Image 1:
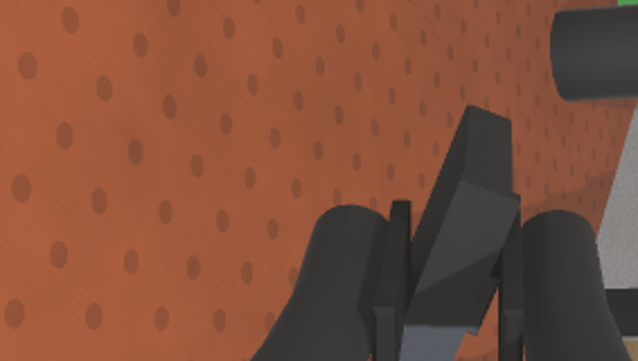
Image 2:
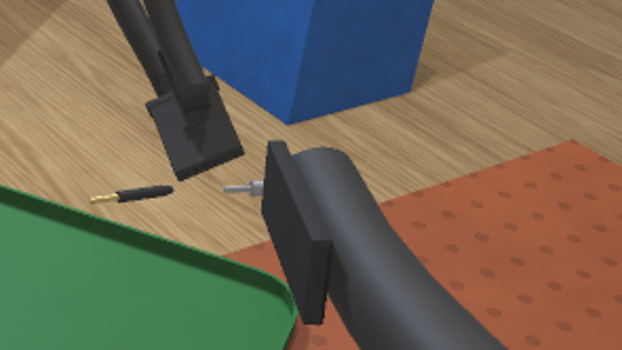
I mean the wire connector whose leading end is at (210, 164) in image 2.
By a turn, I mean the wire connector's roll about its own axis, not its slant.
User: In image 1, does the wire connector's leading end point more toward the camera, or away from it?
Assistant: away

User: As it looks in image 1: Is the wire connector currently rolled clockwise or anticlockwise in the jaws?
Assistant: clockwise

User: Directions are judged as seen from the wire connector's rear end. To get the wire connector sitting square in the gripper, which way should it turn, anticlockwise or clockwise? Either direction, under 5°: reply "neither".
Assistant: anticlockwise

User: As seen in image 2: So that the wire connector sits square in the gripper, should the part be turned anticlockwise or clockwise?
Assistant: clockwise

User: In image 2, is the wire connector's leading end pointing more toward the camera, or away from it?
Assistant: toward
